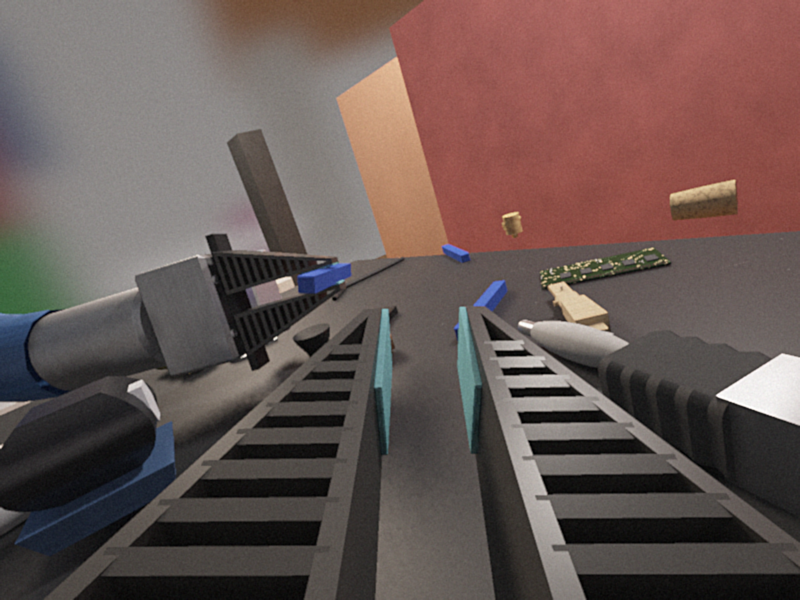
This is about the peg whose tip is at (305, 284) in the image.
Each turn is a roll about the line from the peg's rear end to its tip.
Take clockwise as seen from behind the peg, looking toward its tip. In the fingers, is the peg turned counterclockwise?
Yes
